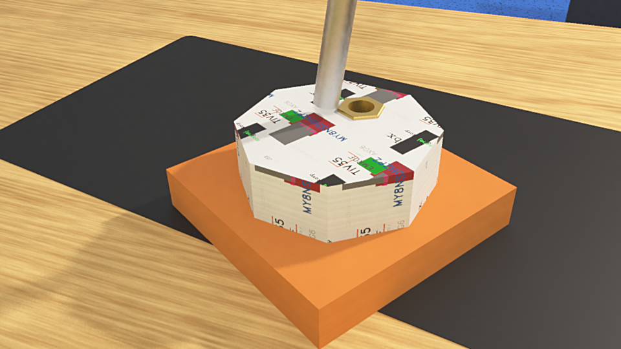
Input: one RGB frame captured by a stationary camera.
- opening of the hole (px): (361, 106)
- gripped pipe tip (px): (325, 102)
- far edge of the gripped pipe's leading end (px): (326, 96)
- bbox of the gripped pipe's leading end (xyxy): [313, 96, 338, 109]
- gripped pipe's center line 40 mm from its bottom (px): (338, 22)
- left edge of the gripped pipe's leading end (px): (313, 101)
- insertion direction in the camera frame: [0.01, 0.82, 0.57]
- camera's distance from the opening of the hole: 28.5 cm
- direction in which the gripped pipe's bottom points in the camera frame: [-0.12, 0.78, 0.61]
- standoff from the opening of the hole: 4.3 mm
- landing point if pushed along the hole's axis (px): (325, 111)
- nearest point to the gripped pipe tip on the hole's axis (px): (361, 98)

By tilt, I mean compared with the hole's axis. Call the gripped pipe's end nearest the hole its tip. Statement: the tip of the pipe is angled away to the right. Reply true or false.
false

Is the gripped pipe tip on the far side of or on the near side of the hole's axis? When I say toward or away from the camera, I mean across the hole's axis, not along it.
near side

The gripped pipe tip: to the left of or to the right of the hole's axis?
left

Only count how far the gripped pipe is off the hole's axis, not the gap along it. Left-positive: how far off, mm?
16.5 mm

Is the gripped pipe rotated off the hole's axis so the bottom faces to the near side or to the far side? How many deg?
far side, 3.1 degrees

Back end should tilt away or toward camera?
away
